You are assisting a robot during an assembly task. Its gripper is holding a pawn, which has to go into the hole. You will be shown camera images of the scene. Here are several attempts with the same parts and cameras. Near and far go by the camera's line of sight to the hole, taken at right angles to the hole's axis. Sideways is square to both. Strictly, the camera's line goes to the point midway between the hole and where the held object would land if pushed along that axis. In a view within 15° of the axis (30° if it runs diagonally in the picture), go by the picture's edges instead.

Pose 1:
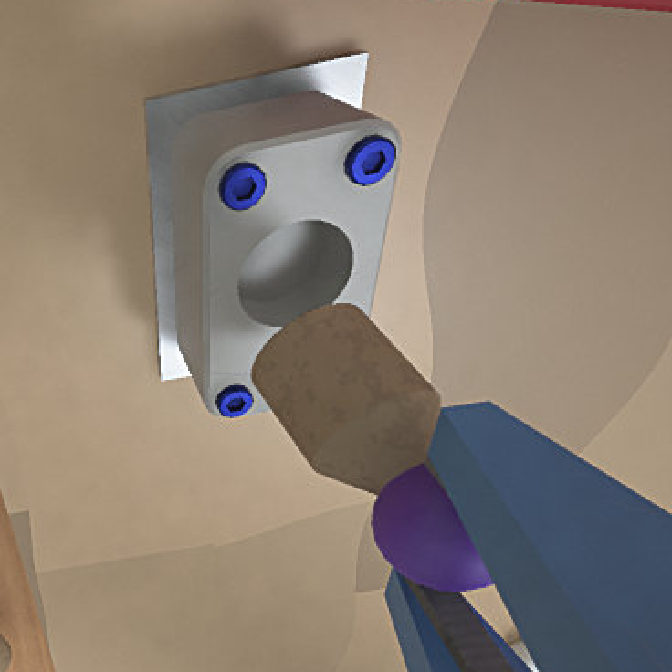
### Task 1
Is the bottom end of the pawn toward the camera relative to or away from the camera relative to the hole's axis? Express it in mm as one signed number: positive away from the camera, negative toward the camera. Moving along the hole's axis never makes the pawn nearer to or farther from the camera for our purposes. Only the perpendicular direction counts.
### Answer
3
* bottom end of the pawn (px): (304, 347)

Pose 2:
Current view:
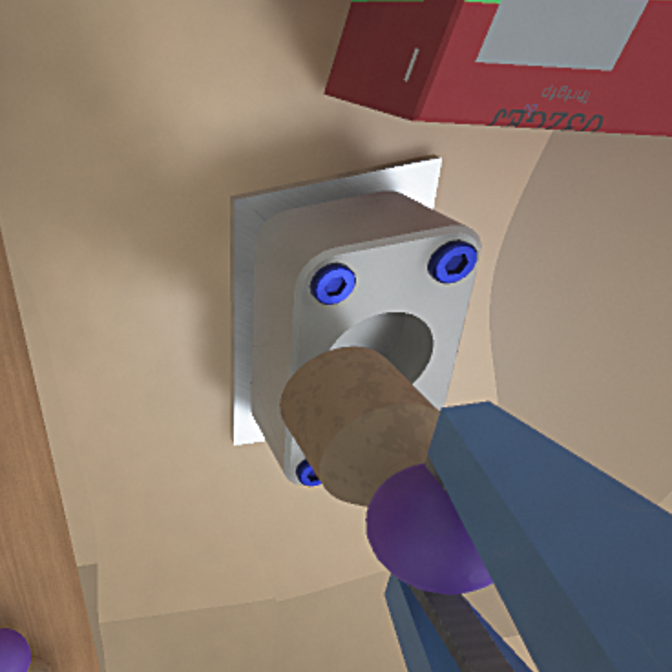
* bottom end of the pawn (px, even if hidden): (334, 394)

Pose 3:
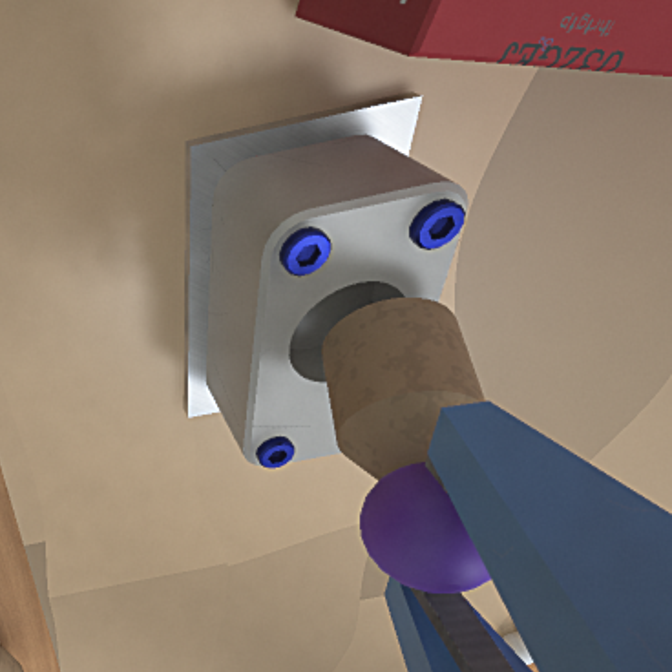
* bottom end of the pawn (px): (386, 340)

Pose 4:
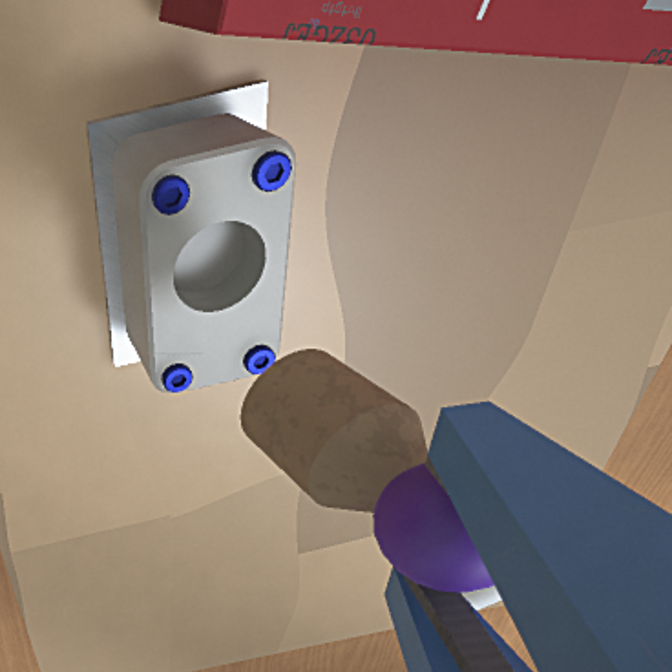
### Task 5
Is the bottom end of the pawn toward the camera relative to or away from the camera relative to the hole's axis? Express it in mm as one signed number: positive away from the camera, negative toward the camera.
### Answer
9
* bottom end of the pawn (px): (288, 397)

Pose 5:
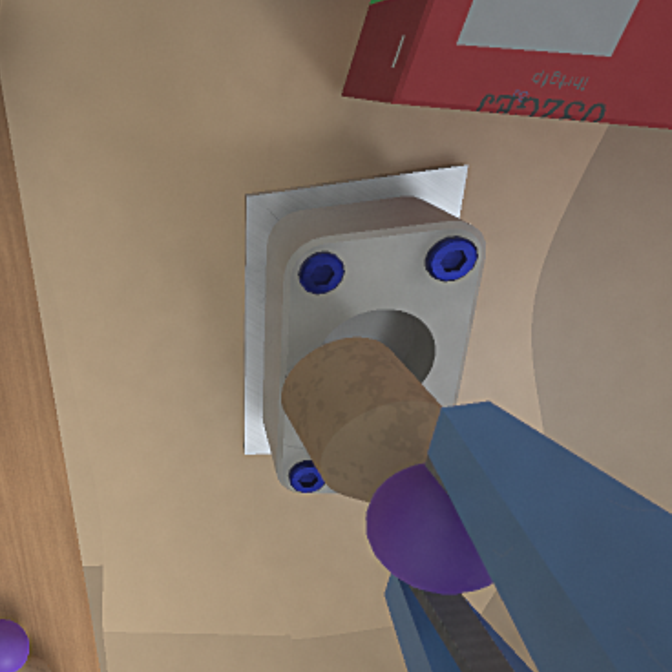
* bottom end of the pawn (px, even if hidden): (336, 384)

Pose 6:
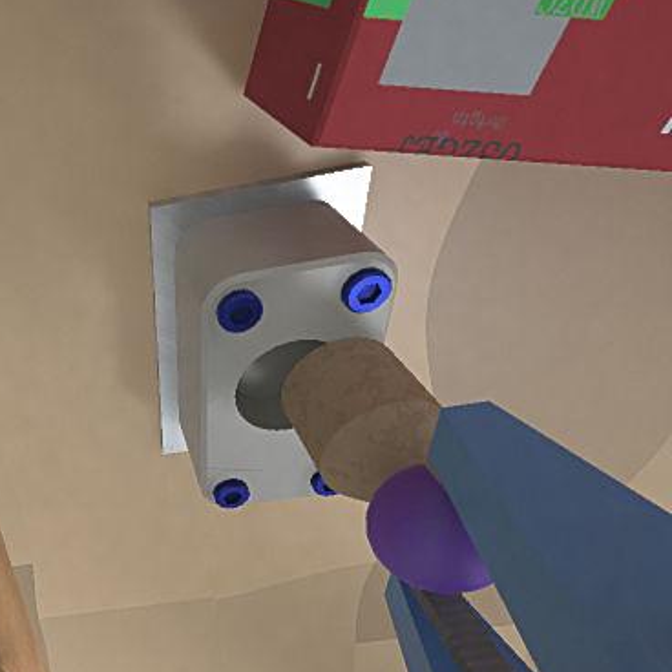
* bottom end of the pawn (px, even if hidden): (336, 384)

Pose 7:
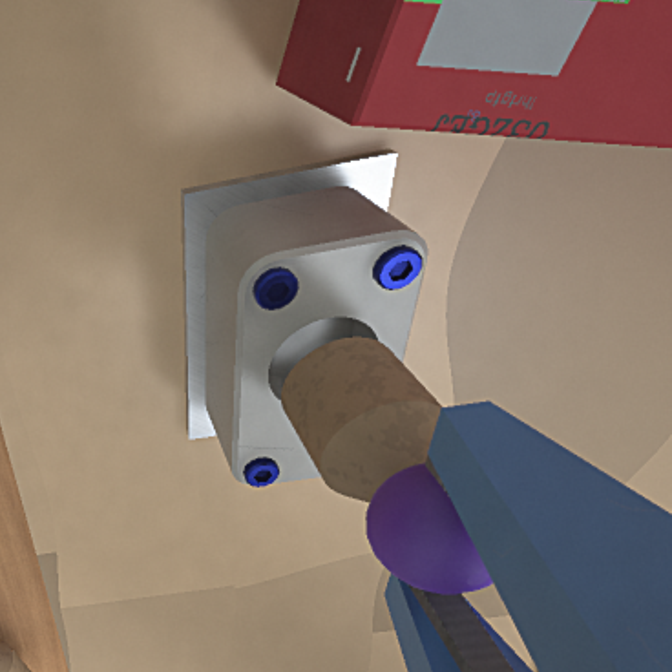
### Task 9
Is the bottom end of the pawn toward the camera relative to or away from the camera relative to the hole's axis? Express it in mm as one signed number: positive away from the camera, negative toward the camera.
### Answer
0
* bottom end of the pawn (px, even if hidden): (336, 384)

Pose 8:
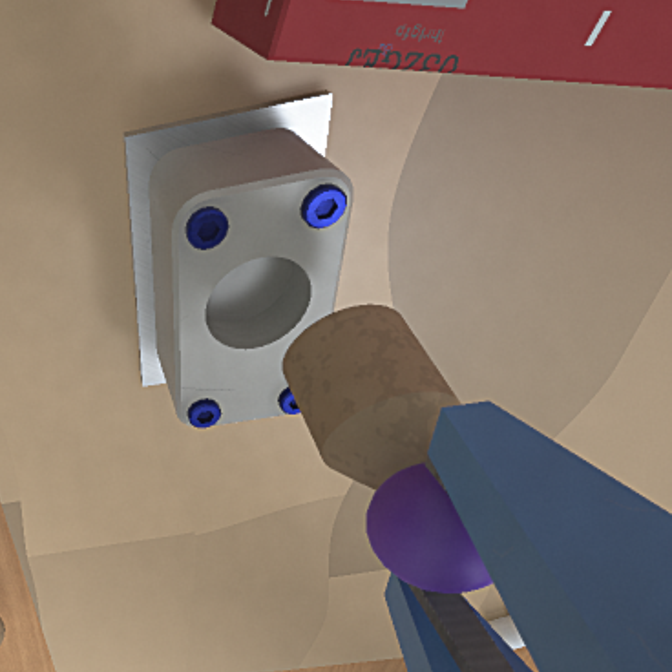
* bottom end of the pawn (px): (340, 348)
